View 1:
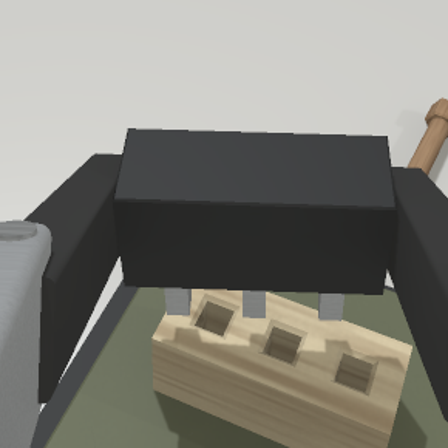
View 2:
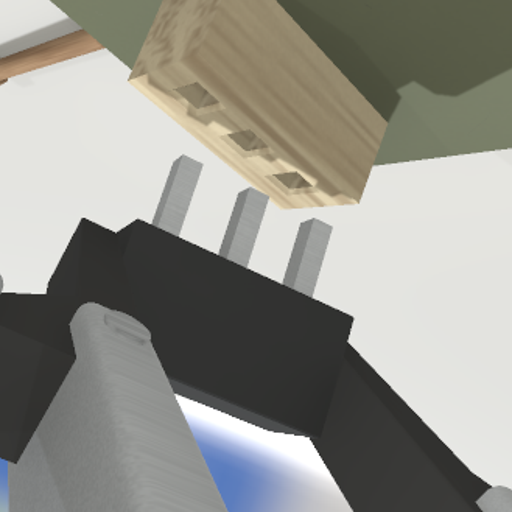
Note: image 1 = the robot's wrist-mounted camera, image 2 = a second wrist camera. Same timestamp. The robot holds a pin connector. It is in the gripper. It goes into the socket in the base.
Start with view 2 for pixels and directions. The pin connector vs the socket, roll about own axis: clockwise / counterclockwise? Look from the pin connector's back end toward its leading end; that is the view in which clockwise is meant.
Counterclockwise
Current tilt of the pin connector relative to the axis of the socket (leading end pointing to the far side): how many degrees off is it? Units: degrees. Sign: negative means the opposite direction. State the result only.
1
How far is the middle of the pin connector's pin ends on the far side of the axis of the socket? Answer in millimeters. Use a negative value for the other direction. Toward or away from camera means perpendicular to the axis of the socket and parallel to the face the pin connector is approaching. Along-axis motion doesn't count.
3.7
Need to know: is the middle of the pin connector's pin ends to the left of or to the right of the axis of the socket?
Right
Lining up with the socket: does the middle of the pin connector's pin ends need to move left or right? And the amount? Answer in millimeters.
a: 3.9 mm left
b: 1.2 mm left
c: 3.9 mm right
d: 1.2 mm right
a
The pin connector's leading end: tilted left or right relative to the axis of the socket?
Left
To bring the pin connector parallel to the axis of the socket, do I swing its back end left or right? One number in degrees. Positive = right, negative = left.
-3
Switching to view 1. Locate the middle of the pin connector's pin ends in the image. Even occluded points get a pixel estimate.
[254, 307]
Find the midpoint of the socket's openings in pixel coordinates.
[282, 342]
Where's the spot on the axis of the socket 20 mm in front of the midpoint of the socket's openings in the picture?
[292, 263]
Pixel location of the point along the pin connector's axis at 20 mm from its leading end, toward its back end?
[255, 228]
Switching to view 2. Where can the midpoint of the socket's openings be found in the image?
[246, 144]
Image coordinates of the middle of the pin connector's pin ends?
[253, 194]
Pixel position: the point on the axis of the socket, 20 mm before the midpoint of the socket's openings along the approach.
[201, 258]
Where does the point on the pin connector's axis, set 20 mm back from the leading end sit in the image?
[216, 310]
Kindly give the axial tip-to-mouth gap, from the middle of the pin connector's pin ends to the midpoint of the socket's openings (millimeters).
5.8 mm
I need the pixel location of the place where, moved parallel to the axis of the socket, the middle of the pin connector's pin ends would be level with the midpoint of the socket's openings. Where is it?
[266, 162]
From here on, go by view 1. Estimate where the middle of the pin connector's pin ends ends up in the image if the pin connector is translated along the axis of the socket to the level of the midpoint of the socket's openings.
[252, 329]
